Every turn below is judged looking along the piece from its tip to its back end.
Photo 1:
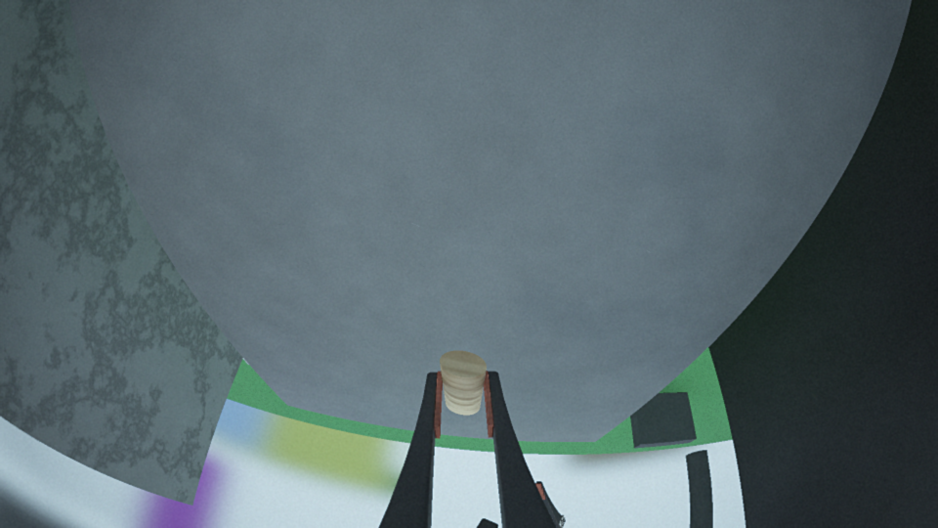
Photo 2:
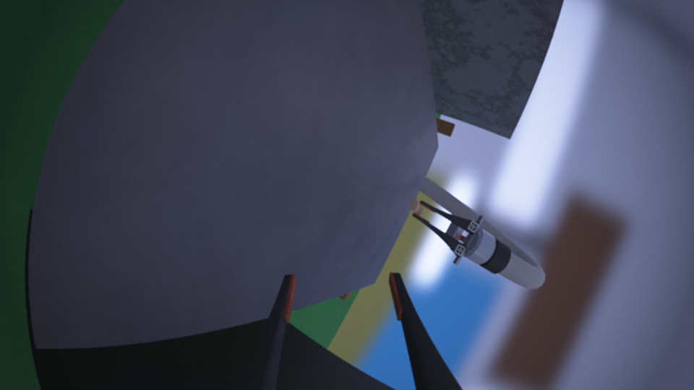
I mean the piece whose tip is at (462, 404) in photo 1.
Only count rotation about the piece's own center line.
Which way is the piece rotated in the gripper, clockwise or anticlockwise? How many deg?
anticlockwise, 13°
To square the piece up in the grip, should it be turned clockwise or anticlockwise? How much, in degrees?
clockwise, 13°
